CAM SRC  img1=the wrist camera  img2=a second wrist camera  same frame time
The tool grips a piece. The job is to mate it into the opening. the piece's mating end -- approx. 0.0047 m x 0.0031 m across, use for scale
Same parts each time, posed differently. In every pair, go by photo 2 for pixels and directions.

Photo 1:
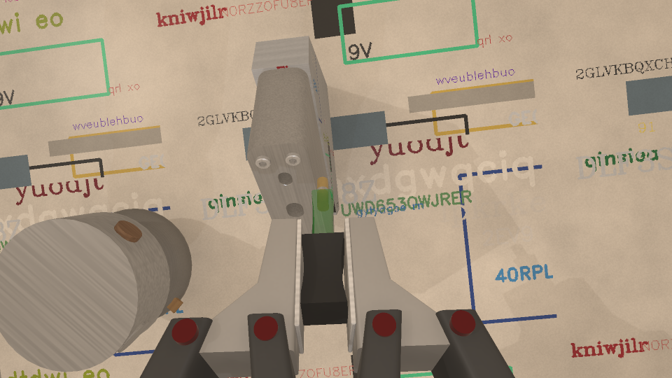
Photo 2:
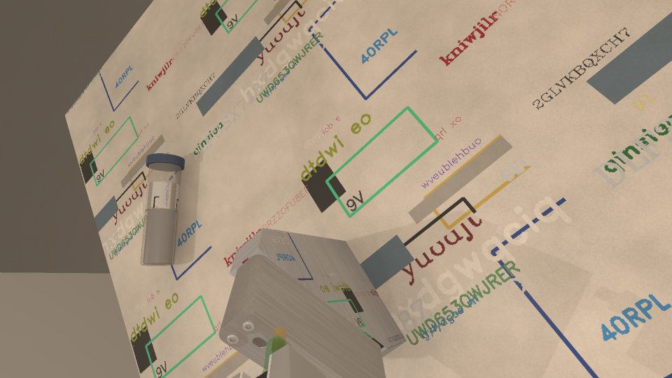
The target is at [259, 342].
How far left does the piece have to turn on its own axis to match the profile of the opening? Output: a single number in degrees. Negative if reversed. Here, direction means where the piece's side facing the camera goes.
3.9
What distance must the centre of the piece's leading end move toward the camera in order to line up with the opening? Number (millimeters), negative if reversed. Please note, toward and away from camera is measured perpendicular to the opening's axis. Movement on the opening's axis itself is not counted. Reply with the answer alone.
-8.4
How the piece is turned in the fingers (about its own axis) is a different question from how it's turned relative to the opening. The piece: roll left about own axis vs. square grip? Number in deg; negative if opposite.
3.0
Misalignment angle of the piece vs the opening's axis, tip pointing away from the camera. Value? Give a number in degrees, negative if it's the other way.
-0.3
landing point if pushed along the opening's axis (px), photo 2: [280, 326]
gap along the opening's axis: 2.3 mm

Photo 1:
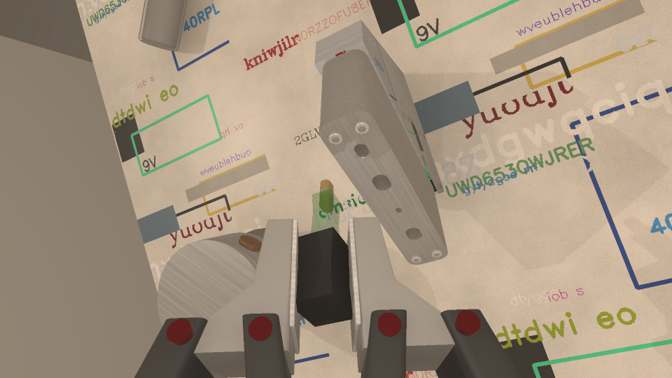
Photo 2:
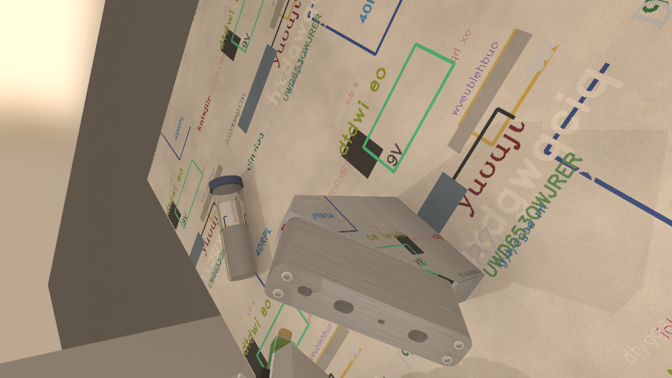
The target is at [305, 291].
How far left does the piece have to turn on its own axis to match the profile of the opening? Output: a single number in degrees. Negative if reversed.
2.0
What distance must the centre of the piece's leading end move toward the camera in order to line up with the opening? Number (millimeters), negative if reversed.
9.9
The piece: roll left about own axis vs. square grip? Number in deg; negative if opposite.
26.1
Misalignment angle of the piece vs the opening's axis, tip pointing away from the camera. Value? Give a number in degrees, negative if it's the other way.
-0.3
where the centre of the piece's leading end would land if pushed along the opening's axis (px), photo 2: [289, 311]
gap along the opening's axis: 10.5 mm
